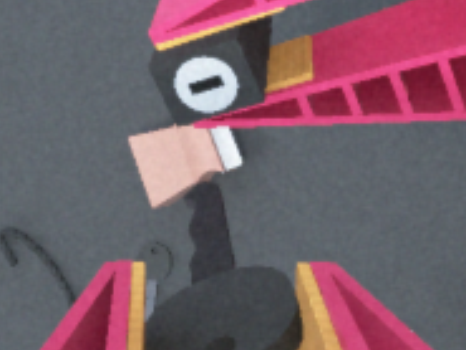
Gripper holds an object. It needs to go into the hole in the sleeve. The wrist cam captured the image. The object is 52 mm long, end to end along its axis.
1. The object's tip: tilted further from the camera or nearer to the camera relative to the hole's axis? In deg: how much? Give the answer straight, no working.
further, 16°
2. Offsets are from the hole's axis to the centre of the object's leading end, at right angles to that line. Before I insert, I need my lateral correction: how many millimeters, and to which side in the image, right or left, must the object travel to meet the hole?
3 mm, left
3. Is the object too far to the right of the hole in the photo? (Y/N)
Y
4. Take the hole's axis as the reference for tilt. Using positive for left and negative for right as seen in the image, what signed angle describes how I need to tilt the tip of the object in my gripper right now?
-7°
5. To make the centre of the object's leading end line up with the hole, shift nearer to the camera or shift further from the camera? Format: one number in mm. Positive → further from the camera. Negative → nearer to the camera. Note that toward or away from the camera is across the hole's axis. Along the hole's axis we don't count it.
-5
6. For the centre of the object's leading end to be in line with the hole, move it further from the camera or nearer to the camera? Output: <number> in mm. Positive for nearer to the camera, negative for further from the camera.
5
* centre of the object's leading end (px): [201, 188]
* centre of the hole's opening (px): [206, 84]
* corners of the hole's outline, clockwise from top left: [187, 84], [219, 74], [225, 85], [192, 95]
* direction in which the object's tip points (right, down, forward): [0.00, -0.17, 0.99]
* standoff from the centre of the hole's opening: 25 mm
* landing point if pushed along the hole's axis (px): [216, 111]
